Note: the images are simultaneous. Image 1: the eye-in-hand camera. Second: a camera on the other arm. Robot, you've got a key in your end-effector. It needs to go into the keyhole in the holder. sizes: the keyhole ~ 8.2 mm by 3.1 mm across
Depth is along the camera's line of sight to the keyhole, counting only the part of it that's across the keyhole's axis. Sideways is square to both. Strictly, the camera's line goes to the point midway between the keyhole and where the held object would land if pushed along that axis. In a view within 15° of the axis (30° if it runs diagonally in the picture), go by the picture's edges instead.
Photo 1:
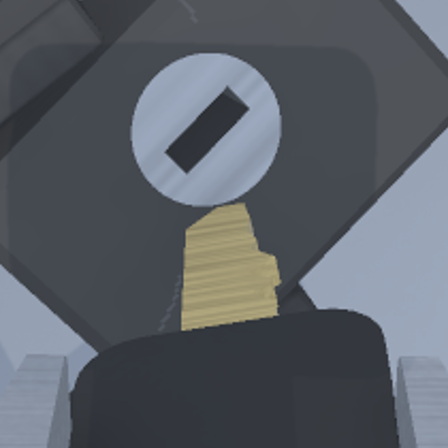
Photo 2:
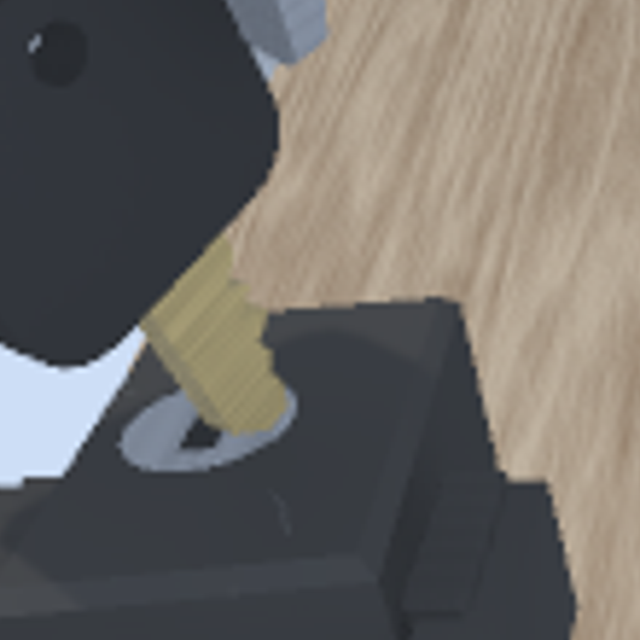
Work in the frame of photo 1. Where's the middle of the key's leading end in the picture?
[233, 218]
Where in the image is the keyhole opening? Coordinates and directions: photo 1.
[207, 130]
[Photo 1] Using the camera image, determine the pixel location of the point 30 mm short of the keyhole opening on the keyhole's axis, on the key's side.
[319, 205]
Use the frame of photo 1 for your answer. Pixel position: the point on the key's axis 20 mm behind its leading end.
[232, 345]
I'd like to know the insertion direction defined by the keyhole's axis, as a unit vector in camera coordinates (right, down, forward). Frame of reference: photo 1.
[-0.29, -0.27, 0.92]
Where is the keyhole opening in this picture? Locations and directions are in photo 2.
[209, 423]
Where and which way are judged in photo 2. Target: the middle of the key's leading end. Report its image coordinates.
[265, 411]
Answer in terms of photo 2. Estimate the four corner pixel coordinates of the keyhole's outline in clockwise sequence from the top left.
[205, 398], [241, 395], [214, 449], [176, 452]
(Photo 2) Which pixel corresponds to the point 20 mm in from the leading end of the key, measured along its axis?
[166, 253]
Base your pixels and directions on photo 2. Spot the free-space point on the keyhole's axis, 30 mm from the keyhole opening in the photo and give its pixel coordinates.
[86, 81]
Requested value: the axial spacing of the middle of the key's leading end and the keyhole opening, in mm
3.1
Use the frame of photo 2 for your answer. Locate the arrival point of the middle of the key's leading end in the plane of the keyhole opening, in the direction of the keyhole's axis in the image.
[276, 443]
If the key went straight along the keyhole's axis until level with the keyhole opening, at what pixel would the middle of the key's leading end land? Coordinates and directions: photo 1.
[223, 210]
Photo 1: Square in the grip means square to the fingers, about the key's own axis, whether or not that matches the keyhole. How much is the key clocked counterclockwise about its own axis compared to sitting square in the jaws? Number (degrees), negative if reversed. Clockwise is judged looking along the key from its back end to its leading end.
11.2
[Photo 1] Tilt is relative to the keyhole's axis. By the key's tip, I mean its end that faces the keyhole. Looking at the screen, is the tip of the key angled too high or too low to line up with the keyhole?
Too high
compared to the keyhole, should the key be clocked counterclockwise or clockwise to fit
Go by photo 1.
counterclockwise
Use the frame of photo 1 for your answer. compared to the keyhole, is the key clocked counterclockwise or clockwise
clockwise
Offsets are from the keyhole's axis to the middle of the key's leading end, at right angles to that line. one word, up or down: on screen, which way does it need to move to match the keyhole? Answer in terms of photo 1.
up
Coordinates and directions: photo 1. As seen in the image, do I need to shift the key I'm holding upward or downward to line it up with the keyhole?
upward
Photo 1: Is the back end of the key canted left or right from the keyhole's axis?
Left
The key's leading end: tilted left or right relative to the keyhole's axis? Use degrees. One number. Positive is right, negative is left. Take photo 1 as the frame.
16.3
